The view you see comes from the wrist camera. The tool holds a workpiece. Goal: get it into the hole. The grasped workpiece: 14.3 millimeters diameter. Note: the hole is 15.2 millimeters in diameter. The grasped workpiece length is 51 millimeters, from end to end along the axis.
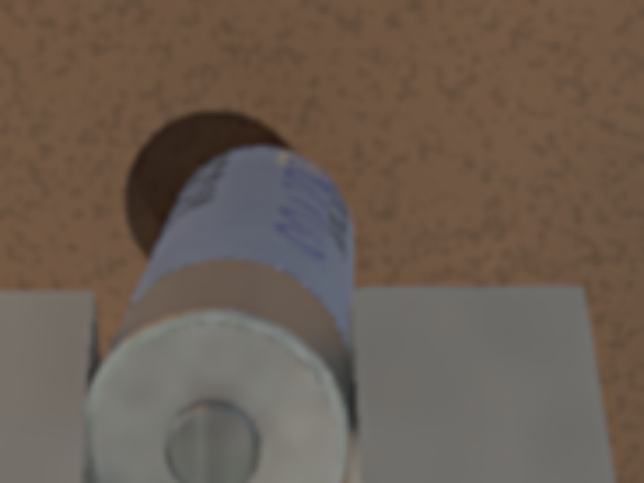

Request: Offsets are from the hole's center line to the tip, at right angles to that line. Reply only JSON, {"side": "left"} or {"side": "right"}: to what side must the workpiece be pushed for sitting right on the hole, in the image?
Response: {"side": "left"}
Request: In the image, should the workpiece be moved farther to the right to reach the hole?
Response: No
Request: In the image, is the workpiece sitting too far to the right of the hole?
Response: Yes
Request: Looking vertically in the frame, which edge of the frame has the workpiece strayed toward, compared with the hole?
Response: The bottom edge
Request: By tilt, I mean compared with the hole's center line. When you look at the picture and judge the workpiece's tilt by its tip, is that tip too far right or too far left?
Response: The tip is too far right.
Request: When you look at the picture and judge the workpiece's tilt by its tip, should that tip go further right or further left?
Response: The tip should go further left.
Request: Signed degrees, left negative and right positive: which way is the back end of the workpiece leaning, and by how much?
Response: -2°
